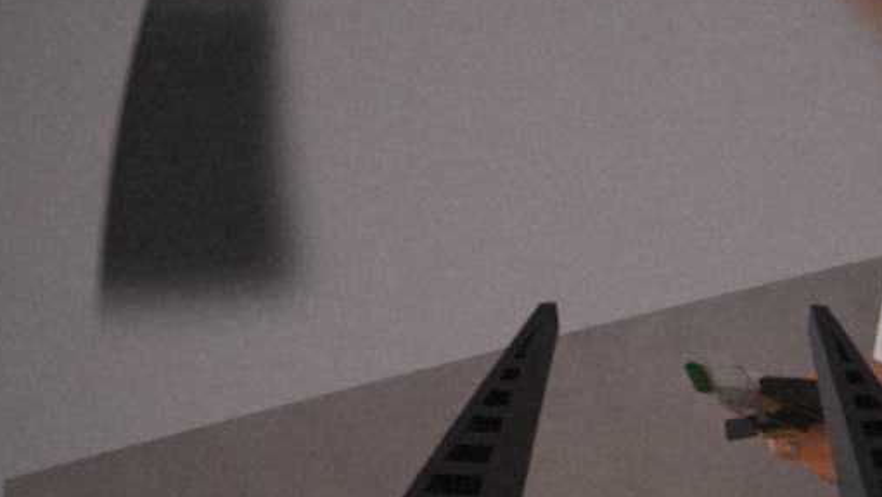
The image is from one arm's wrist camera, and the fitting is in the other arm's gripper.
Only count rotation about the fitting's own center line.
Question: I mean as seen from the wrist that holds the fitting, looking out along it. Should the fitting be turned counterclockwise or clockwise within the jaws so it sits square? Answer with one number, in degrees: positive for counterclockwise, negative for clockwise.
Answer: +20
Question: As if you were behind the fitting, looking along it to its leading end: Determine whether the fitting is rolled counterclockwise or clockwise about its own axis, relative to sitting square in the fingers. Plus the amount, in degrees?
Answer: 20° clockwise
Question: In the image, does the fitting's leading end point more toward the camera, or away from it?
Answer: Toward
